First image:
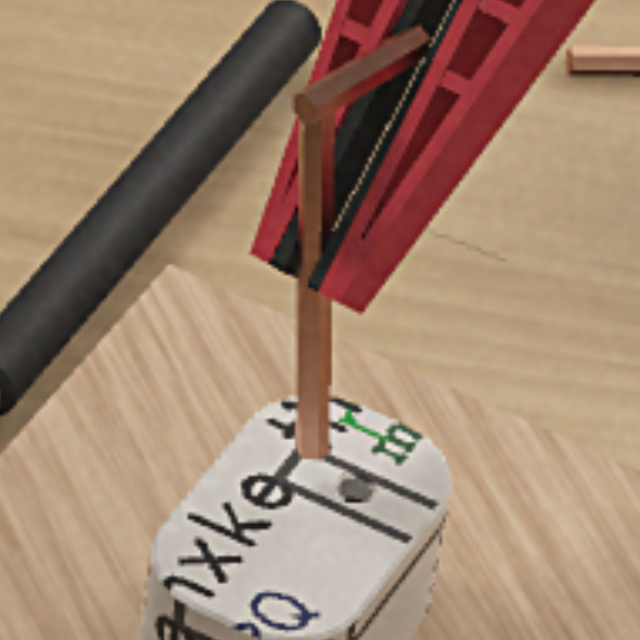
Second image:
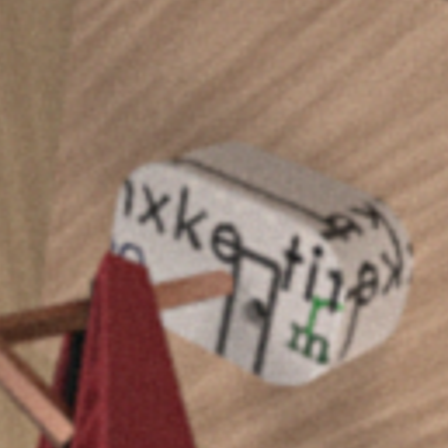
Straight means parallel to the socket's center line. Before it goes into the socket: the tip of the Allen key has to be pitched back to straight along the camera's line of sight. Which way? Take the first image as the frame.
Away from the lens
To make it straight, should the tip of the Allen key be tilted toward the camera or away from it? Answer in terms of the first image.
The tip should be tilted 3° away from the camera.
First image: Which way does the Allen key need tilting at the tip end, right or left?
Left
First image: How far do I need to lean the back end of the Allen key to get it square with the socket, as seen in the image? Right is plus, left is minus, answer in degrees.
7°
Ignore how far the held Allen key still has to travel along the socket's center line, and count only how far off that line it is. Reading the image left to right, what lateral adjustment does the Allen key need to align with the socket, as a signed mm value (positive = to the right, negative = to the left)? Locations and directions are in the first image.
+4.7 mm
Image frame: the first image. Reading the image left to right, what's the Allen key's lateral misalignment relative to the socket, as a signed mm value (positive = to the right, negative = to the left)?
-4.7 mm
